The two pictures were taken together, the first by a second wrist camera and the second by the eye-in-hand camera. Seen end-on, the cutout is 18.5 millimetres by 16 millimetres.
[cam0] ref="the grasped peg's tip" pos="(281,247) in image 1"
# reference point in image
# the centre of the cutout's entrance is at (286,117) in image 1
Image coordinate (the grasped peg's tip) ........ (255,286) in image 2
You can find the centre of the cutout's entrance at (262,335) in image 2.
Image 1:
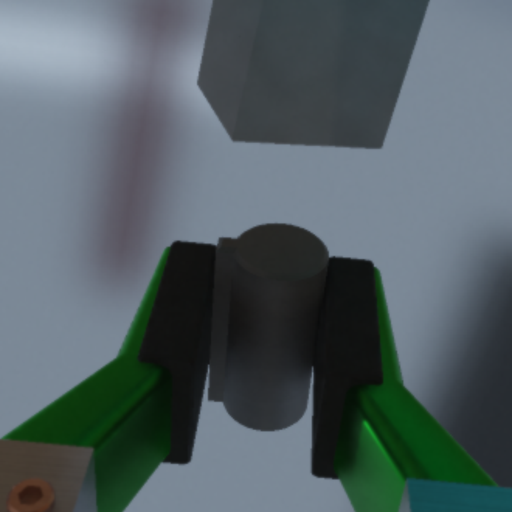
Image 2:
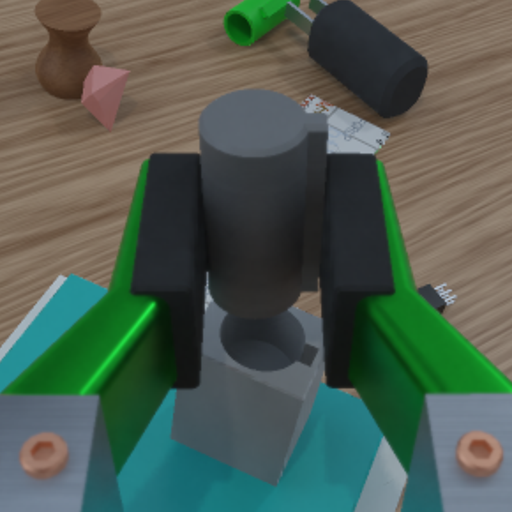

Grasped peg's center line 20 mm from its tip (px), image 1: (271,342)
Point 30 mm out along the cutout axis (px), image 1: (246,276)
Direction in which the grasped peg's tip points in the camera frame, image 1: [0.10, -0.86, -0.51]
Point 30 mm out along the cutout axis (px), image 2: (289,223)
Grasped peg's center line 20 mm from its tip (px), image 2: (254,194)
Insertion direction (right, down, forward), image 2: [-0.16, 0.67, 0.73]
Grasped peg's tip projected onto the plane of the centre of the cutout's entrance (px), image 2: (240,356)
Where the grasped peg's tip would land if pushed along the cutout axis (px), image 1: (311,137)

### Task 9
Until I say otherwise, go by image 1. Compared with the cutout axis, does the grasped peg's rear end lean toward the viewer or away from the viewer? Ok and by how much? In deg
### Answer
Away, 4 degrees

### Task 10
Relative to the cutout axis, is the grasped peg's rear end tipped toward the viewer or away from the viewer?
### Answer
Away

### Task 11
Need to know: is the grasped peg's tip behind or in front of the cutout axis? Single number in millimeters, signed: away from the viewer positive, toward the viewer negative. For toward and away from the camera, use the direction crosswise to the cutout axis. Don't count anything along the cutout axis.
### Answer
-4.7

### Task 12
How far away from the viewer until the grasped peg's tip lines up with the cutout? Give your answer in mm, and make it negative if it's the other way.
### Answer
+4.7

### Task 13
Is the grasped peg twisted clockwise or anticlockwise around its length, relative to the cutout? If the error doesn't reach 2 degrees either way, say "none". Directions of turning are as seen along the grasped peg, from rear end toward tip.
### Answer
Anticlockwise

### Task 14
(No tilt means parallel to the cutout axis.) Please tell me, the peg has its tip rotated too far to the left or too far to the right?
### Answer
Too far to the left.

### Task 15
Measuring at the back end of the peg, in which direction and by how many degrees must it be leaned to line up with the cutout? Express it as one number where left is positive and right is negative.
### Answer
+8°

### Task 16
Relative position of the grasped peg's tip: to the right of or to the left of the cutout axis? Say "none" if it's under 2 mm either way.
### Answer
Right

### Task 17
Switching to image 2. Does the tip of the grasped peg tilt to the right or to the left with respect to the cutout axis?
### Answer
Right
